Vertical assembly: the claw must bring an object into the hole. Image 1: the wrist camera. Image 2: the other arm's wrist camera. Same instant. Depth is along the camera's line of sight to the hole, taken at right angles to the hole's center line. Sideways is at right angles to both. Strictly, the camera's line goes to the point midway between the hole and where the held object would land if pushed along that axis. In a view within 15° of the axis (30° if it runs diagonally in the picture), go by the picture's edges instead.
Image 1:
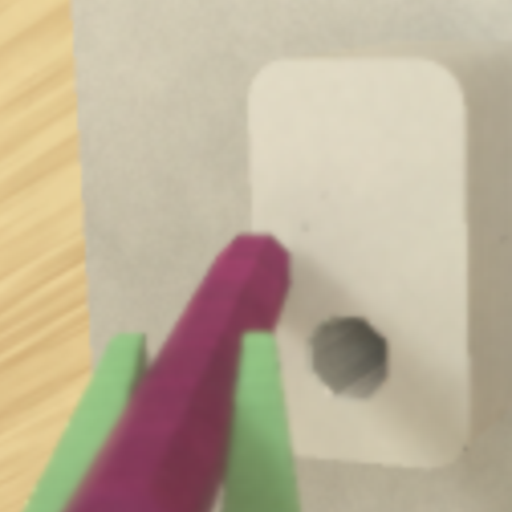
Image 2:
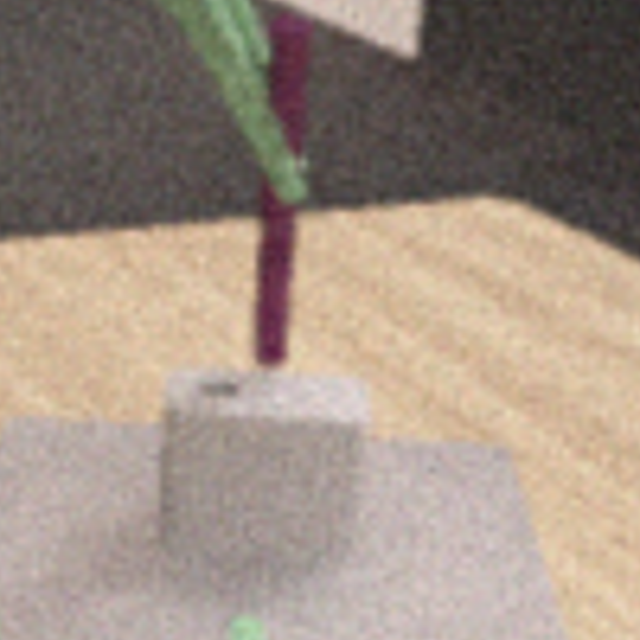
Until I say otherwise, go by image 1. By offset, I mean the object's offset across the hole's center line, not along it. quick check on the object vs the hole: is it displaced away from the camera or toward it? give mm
away from the camera, 2.4 mm

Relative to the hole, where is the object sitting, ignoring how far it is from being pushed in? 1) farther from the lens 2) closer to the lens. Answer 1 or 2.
1
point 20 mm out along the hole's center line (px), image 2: (224, 293)
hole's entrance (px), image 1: (348, 358)
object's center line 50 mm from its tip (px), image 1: (184, 417)
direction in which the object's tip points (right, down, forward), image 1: [0.00, -0.18, 0.98]
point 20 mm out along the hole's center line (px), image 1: (263, 412)
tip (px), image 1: (255, 268)

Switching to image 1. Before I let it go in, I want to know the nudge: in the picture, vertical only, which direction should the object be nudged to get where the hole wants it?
Down
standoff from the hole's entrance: 4.0 mm
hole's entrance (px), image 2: (219, 388)
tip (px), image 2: (269, 357)
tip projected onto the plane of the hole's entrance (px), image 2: (268, 375)
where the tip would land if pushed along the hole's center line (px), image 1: (272, 260)

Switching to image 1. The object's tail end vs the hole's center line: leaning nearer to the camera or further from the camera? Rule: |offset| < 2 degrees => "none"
nearer

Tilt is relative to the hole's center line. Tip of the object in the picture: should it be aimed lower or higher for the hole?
lower

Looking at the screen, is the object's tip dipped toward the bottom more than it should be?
No
